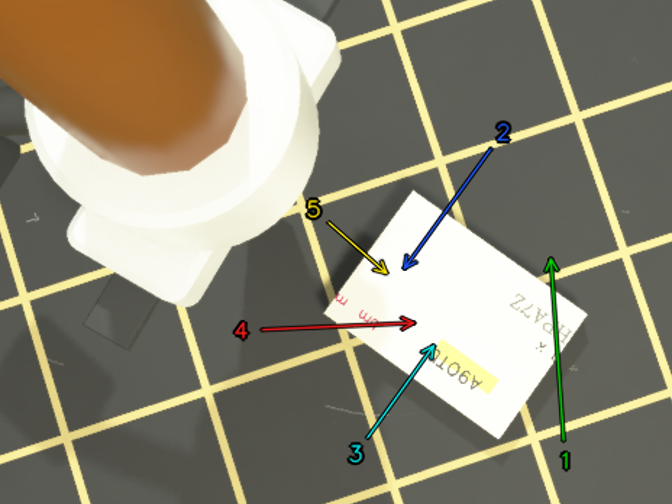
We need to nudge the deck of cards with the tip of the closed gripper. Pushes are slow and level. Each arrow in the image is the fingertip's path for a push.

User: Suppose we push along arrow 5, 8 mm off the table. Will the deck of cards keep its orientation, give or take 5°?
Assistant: Yes
